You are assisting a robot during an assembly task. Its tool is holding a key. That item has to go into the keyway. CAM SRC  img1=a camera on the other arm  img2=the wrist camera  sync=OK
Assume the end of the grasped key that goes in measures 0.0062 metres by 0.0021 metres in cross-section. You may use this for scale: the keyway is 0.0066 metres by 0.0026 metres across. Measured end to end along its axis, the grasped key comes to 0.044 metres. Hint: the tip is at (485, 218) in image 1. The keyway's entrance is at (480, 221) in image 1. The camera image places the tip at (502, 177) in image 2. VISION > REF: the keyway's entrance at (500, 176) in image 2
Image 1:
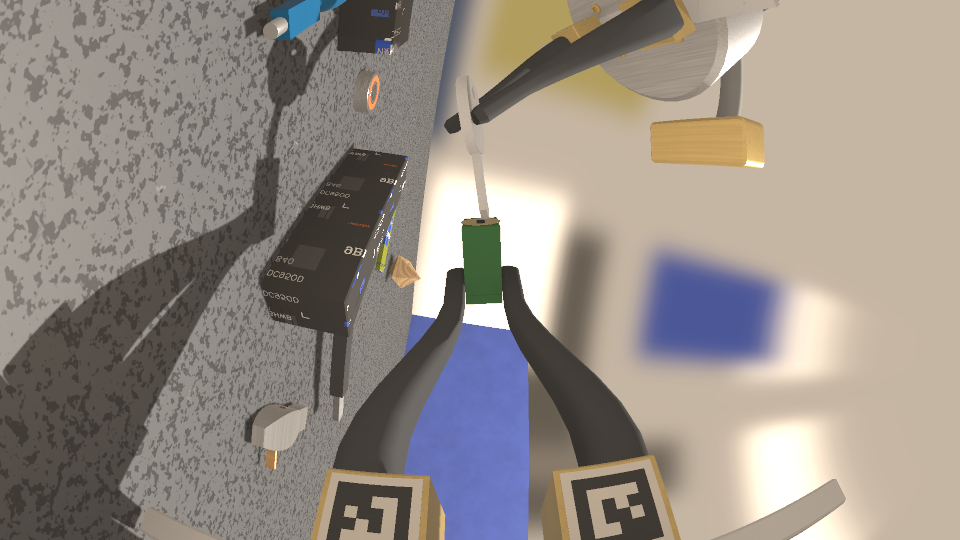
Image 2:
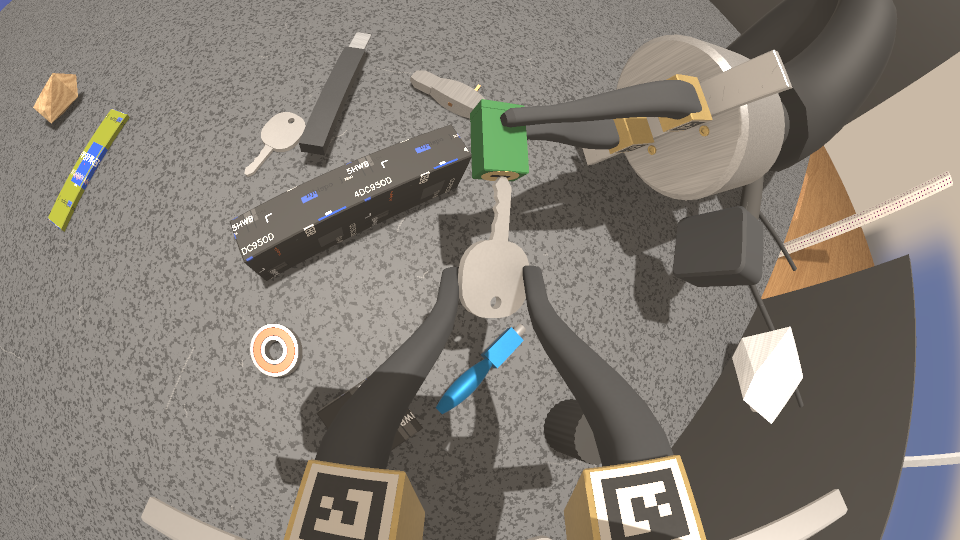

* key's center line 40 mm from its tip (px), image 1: (467, 91)
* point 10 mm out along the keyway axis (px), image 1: (479, 189)
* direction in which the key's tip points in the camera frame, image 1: [0.13, 0.96, 0.23]
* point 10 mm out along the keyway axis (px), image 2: (501, 206)
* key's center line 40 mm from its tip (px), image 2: (493, 304)
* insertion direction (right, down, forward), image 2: [-0.04, -1.00, 0.00]
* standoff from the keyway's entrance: 0.8 mm
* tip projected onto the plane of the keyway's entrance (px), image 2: (501, 175)
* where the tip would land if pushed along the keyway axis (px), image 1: (485, 221)
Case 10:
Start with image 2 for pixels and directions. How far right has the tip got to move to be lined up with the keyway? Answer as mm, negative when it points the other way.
-0.6
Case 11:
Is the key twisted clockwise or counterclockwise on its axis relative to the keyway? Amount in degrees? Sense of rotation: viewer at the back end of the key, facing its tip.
clockwise, 8.7°
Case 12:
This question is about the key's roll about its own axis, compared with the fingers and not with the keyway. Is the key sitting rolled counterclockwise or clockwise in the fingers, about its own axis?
clockwise
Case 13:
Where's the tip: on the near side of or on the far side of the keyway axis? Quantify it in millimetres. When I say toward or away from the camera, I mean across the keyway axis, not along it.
near side, 1.4 mm
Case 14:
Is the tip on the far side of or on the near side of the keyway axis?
near side
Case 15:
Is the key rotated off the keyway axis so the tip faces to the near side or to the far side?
near side
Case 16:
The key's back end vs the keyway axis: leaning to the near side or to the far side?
far side
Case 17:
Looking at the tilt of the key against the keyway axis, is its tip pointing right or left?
right
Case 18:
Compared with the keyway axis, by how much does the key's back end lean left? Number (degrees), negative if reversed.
+6.3
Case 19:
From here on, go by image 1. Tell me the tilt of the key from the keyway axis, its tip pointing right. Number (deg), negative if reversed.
+5.2
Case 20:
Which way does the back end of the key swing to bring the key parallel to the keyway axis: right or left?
right
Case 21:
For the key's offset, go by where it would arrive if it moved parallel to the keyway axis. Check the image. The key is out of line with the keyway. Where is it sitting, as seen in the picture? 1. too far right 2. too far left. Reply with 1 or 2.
1
